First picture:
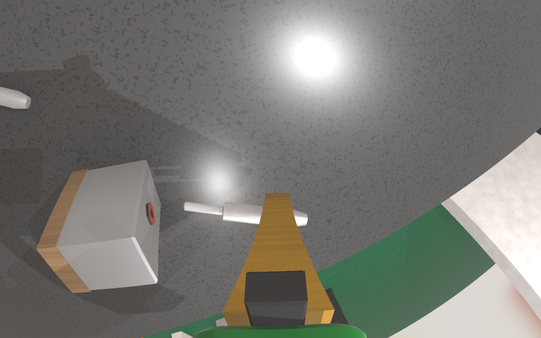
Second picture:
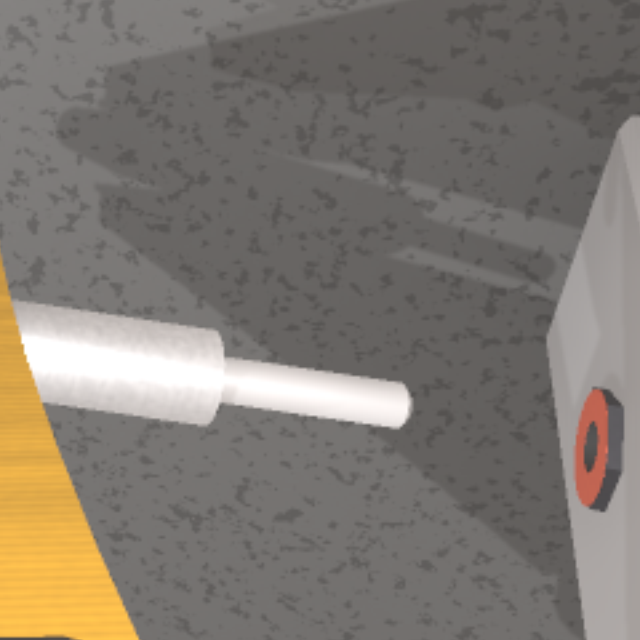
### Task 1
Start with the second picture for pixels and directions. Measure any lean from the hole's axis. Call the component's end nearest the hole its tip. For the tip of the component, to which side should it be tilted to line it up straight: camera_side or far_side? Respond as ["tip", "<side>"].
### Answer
["tip", "camera_side"]

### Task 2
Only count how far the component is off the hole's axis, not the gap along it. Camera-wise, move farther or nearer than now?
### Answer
Nearer

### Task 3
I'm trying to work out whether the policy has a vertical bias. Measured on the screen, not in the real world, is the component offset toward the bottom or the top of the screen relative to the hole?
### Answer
Top

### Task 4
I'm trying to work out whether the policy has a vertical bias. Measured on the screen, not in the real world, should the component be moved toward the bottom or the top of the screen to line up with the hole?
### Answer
Bottom

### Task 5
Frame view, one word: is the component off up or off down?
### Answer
up

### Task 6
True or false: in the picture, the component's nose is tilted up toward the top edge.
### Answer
True

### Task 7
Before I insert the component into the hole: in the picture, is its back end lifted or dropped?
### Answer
Dropped
